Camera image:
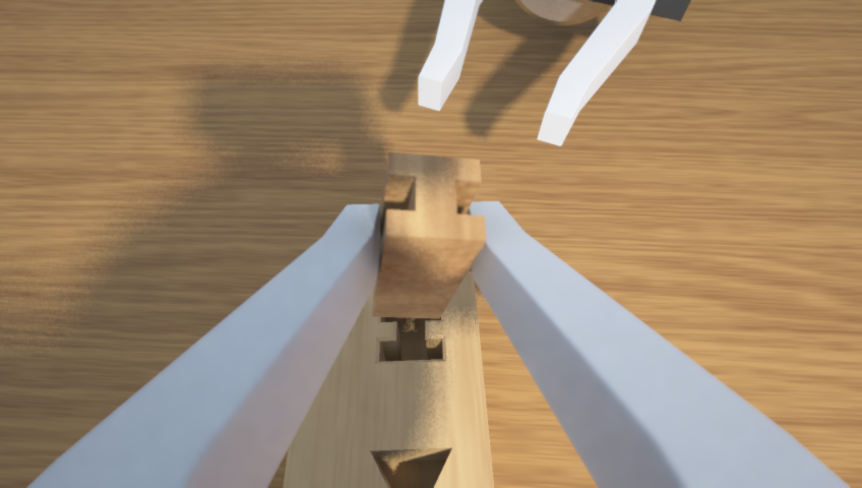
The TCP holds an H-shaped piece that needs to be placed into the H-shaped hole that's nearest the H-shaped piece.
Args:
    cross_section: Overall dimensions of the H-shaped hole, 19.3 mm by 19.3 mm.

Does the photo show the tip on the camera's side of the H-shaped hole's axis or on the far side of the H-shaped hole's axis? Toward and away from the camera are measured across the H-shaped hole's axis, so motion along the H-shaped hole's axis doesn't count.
Far side
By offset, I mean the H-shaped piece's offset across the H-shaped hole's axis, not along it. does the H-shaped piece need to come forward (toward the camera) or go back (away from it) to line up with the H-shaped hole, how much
forward, 2.7 mm
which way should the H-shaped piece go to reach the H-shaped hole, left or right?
left
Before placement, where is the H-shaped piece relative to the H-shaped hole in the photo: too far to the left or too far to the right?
It's too far to the right.
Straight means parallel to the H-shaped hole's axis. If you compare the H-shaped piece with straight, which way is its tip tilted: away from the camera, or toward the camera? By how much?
Away from the camera, 9 degrees
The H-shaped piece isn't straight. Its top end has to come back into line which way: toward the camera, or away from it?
away
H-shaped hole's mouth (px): (410, 329)
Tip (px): (406, 286)
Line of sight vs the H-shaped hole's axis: 24°
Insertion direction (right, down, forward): [0.02, 0.57, 0.82]
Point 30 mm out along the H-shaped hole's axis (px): (403, 281)
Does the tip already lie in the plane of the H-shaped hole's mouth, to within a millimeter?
No
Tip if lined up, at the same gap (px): (405, 295)
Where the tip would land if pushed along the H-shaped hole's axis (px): (411, 320)
